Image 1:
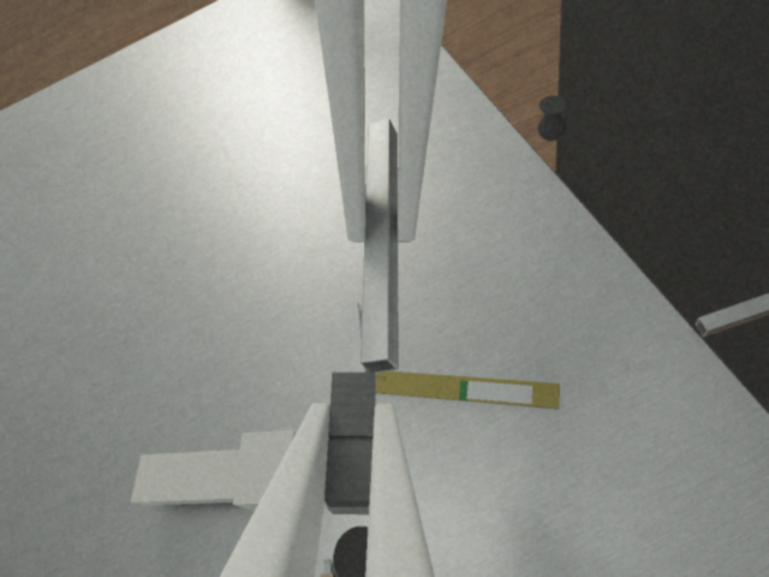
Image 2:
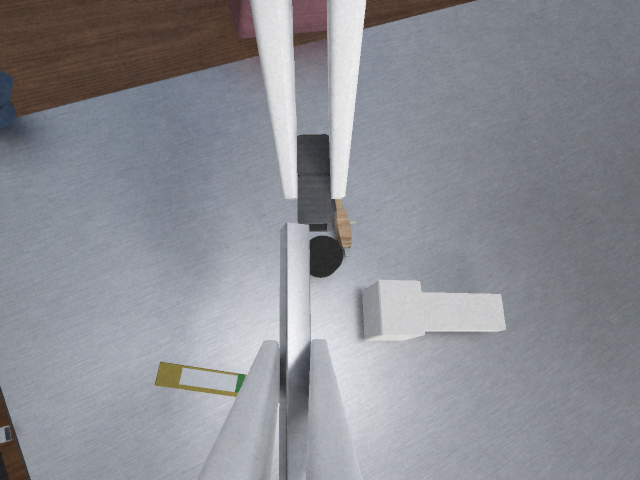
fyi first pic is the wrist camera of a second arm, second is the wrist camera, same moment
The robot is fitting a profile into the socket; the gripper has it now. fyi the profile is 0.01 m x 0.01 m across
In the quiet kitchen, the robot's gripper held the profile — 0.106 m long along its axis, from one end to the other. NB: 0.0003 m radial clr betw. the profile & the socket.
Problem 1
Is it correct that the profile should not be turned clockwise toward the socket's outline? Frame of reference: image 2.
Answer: Yes
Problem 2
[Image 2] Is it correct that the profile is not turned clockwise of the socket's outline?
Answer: No
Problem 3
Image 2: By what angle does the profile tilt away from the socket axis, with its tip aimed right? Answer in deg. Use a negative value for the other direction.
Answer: 0
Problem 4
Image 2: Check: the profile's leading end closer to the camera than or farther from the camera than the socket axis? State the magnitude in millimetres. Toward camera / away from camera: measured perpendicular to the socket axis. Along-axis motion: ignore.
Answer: Closer, 7.2 mm
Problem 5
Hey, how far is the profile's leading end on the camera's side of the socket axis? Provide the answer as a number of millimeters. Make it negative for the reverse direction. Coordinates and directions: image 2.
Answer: 7.2
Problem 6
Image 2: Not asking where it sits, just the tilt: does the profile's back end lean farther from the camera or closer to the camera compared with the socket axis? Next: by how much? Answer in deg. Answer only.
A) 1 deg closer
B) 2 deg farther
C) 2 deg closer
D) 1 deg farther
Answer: C
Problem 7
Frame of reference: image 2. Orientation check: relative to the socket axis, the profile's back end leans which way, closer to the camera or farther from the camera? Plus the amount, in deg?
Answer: Closer, 2 deg
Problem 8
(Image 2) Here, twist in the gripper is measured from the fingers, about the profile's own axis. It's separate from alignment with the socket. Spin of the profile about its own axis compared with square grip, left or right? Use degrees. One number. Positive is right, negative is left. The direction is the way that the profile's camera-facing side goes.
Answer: 21
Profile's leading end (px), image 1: [379, 366]
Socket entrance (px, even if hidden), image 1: [354, 380]
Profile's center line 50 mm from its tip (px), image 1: [381, 240]
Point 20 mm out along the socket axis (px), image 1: [356, 328]
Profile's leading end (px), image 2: [294, 227]
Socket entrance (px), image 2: [315, 227]
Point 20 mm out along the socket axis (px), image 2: [315, 273]
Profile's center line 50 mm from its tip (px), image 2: [295, 350]
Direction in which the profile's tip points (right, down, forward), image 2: [-0.02, -0.96, 0.29]
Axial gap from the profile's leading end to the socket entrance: 2.0 mm
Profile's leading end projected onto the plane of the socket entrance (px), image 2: [294, 222]
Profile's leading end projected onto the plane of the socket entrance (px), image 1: [379, 371]
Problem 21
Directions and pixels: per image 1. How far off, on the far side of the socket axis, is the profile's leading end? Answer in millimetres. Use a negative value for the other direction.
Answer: -7.9
